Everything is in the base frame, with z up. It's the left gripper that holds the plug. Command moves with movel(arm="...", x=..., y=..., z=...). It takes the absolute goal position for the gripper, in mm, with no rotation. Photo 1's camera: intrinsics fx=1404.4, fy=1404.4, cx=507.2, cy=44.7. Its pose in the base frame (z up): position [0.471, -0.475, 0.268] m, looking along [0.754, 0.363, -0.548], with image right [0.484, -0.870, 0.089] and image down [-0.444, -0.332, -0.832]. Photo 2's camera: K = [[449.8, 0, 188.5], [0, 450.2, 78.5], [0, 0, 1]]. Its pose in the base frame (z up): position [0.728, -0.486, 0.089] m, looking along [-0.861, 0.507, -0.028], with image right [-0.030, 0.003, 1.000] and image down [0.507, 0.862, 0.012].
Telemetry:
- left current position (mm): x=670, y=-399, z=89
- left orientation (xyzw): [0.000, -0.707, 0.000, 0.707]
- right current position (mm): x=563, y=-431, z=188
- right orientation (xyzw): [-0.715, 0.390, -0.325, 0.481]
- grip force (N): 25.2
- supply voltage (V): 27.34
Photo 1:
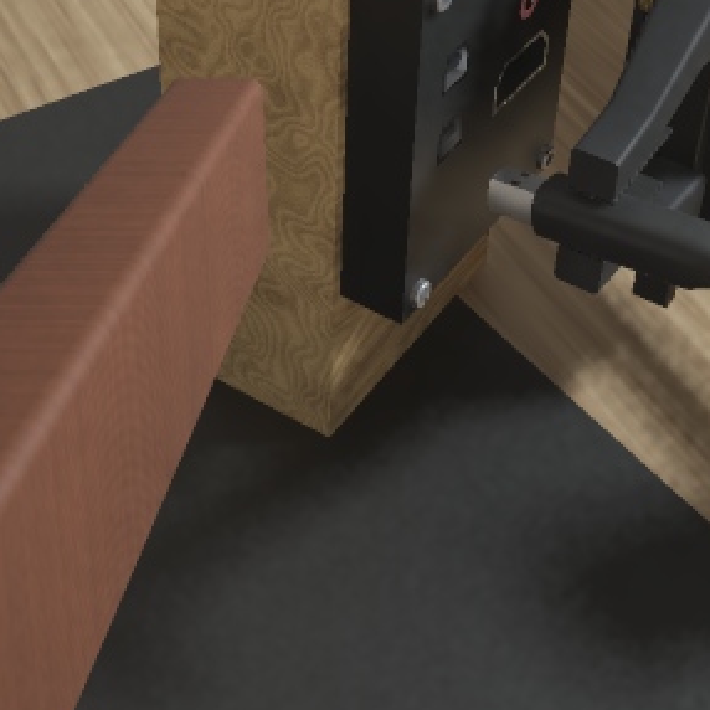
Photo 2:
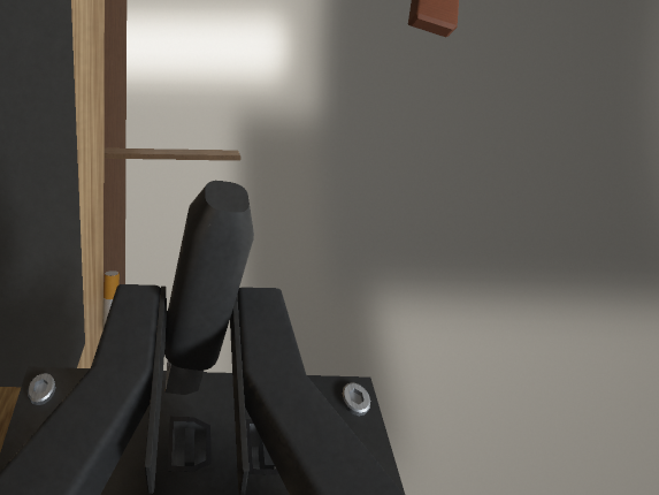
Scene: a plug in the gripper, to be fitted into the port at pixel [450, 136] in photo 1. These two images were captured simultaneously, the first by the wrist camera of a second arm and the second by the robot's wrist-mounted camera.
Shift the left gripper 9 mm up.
movel(arm="left", x=670, y=-399, z=98)
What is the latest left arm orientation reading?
[0.000, -0.707, 0.000, 0.707]
